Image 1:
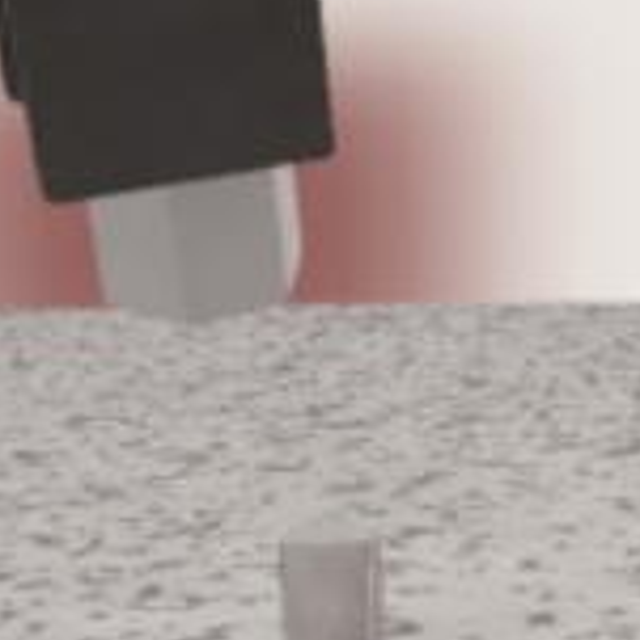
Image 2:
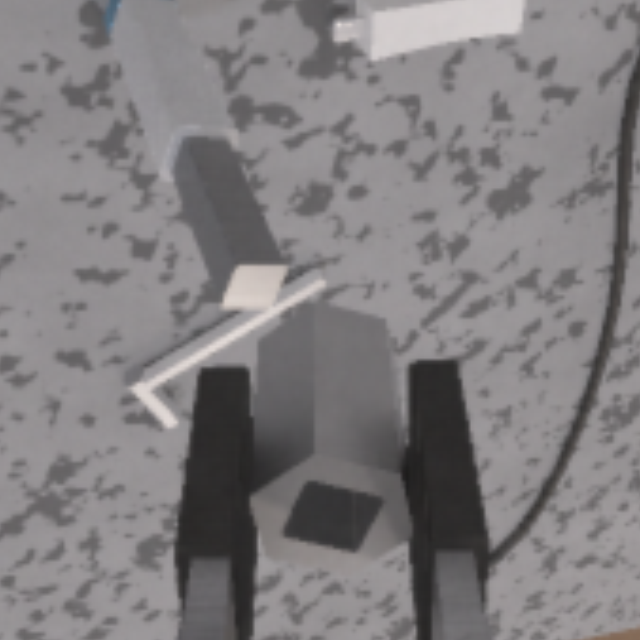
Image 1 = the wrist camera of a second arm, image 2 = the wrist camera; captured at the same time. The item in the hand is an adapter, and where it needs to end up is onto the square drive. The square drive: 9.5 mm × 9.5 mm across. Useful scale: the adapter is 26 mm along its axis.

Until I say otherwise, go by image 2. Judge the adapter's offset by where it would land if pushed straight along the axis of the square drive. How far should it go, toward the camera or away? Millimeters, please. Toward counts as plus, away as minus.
-9.6 mm
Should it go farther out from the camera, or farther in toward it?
Farther out from the camera, 9.6 mm.
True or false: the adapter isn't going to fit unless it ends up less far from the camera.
False
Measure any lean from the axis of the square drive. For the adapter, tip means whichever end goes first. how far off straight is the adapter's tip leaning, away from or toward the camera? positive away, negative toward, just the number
+13°
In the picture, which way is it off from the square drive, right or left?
right
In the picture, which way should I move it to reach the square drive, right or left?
left
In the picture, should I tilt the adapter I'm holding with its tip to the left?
Yes
